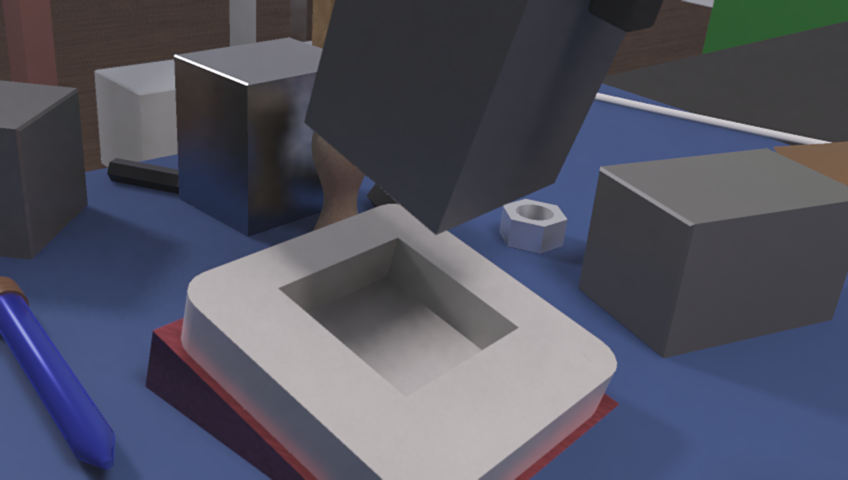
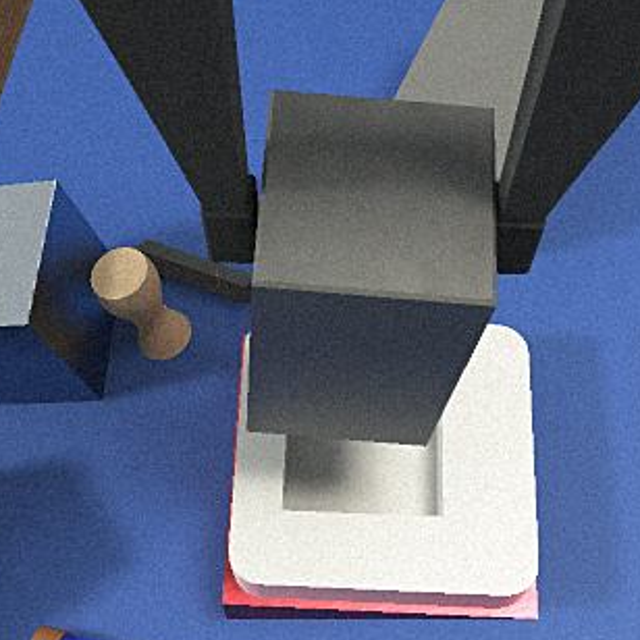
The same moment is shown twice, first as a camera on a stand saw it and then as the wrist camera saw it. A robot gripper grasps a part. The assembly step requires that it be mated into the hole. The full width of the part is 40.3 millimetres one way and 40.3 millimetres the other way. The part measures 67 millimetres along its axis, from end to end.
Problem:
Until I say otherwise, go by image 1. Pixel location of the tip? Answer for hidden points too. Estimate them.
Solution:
(431, 156)
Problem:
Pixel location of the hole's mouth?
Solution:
(401, 308)
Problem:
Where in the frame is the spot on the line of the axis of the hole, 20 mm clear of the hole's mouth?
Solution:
(422, 239)
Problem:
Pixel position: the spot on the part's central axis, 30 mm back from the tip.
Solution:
(476, 34)
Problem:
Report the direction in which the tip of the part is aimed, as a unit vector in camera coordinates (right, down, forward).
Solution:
[-0.29, 0.75, 0.60]
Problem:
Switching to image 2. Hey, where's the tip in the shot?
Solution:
(340, 359)
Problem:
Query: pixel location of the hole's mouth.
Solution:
(363, 439)
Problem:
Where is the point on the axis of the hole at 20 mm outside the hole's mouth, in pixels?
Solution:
(367, 407)
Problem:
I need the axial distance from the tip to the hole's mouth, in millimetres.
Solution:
36.5 mm
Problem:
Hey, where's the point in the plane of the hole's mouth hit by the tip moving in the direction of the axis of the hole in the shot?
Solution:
(337, 422)
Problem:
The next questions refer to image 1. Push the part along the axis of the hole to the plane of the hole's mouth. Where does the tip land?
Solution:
(393, 285)
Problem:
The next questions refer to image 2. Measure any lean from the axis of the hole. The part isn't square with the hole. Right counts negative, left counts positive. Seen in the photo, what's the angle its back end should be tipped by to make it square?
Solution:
5°
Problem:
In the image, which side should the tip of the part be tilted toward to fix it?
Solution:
Right
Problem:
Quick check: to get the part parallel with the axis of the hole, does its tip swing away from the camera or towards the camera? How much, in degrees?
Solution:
Towards, 1°
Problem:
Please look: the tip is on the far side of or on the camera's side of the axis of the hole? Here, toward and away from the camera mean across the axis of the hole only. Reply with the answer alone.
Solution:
Far side
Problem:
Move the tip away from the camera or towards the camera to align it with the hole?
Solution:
Towards
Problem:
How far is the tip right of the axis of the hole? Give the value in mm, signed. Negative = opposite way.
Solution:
-7.1
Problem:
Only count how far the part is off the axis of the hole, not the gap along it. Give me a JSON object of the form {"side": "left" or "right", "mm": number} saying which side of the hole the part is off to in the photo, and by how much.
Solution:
{"side": "left", "mm": 7.1}
